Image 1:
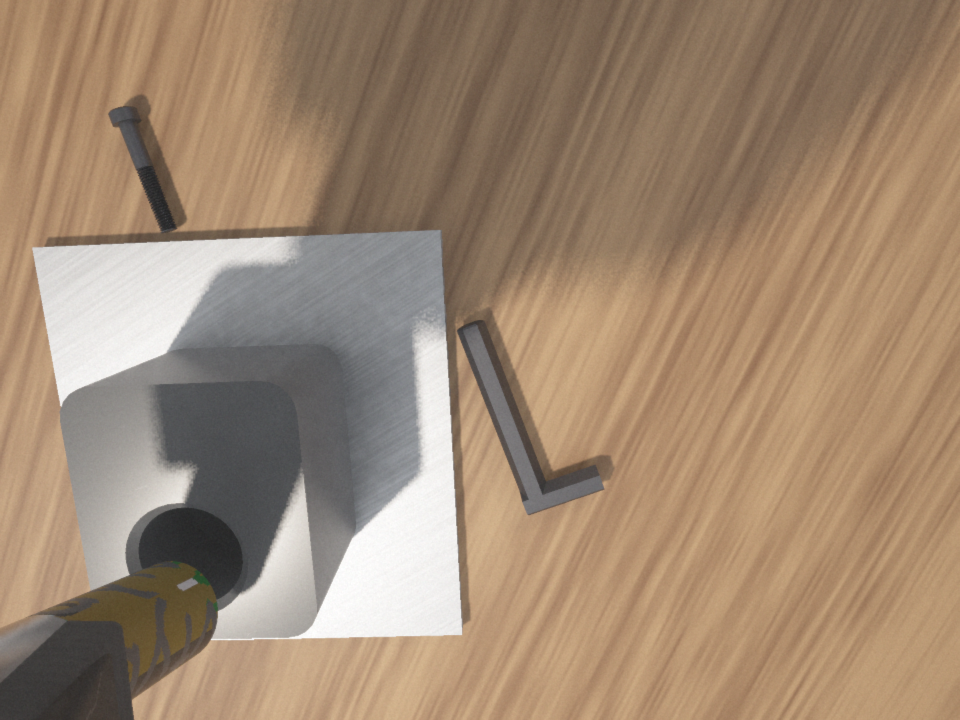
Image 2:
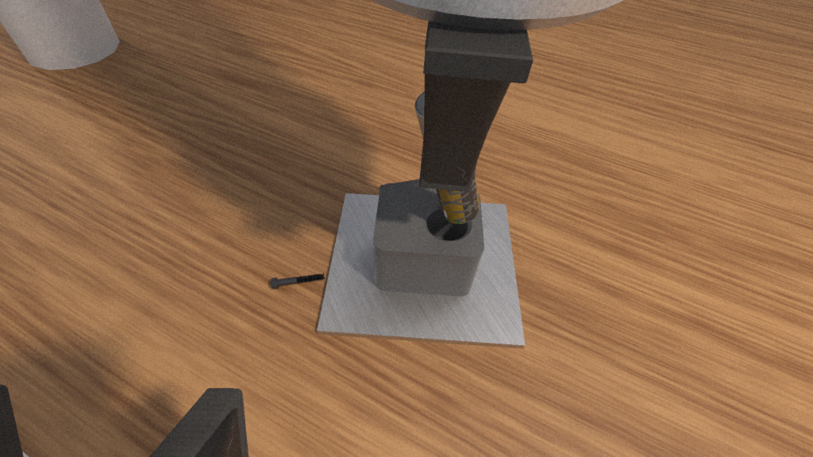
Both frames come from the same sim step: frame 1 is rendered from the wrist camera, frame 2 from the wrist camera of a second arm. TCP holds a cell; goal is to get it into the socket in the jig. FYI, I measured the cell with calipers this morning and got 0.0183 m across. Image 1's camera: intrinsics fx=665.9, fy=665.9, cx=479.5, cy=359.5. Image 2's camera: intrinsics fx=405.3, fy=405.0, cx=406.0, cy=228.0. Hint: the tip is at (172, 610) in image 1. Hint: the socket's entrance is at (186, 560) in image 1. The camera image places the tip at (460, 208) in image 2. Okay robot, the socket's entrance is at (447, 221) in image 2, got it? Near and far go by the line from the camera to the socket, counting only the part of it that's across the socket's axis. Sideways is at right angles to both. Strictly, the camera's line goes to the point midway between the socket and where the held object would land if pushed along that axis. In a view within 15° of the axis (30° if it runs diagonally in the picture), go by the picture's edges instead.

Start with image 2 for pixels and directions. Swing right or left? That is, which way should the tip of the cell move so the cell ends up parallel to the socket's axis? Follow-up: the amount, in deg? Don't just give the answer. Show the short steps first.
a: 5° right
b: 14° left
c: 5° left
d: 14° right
Tip at (460, 208)
10 mm back along its center line: (457, 196)
If it were straight, that would be at (463, 194)
The difference has a component of 5.2 px left
At about 2.17 px/mm, that's 5.2 / 2.17 = 2.4 mm
Its rear end leans asin(2.4 / 10) = 14° that way, so its tip points right
=> b

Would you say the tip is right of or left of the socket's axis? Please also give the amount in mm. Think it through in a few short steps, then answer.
Tip at (460, 208), socket at (447, 221)
Gap along the axis ≈ 9.2 mm
Pushed straight in, it lands at (457, 221)
Its miss has a component of 9.6 px right
Scale that way ≈ 2.01 px/mm
Offset = 9.6 / 2.01 = 4.8 mm
=> right, 4.8 mm

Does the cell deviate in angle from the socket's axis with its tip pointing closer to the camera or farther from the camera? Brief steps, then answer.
Tip at (460, 208)
10 mm back along its center line: (457, 196)
If it were straight, that would be at (463, 194)
The difference has a component of 2.2 px closer to the camera
At about 1.53 px/mm, that's 2.2 / 1.53 = 1.4 mm
Its rear end leans asin(1.4 / 10) = 8° that way, so its tip points farther from the camera
=> farther

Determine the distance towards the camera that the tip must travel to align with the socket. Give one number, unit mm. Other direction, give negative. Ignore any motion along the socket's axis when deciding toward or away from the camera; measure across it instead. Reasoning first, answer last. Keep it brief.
Image 2: tip at (460, 208), socket at (447, 221)
Image 1: tip at (172, 610), socket at (186, 560)
Let g be the gap along the axis, d the offset away from image 2's camera, and s the offset to the right in image 2
s ≈ 4.8 mm
In image 2 it looks 7.4 mm out along the axis: 0.66 g + 0.75 d - 0.01 s = 7.4
In image 1 it looks 7.8 mm out along the axis: 0.6 g - 0.46 d + 0.65 s = 7.8
Solving: g = 9.2 mm, d = 1.8 mm
=> 1.8
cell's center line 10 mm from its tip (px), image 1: (137, 629)
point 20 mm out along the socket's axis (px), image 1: (131, 621)
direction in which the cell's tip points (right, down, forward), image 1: [0.14, 0.05, 0.99]
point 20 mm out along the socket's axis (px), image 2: (453, 193)
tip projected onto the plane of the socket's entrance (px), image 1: (195, 583)
